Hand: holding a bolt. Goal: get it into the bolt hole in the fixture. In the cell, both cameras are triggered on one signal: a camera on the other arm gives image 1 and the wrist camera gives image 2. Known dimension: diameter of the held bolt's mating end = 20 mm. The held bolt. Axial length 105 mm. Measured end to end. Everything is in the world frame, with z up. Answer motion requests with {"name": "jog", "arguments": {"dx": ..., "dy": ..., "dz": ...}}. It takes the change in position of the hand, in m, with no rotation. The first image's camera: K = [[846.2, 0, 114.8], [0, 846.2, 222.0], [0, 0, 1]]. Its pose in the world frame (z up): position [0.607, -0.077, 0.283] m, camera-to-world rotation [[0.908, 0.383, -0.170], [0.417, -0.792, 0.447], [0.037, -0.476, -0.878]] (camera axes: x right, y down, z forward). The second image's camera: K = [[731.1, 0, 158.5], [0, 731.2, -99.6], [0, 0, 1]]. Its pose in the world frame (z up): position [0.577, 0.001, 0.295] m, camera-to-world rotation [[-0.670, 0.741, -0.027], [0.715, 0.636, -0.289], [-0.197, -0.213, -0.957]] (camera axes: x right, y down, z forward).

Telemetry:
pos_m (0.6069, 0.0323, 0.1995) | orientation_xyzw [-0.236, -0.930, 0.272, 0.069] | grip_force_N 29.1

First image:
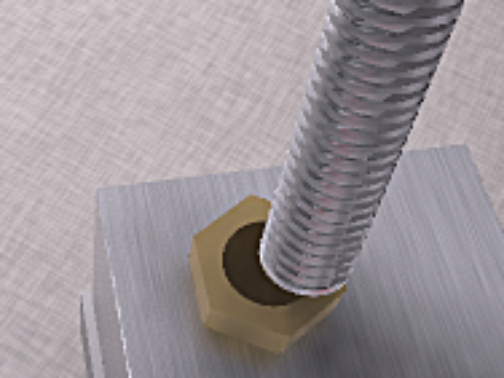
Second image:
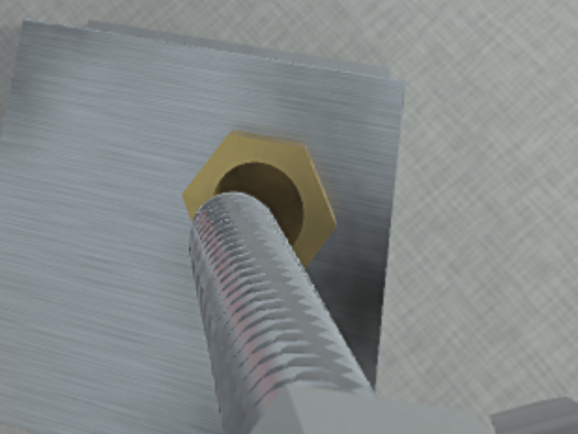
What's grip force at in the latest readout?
29.1 N
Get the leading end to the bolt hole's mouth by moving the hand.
{"name": "jog", "arguments": {"dx": -0.0064, "dy": 0.0007, "dz": -0.0077}}
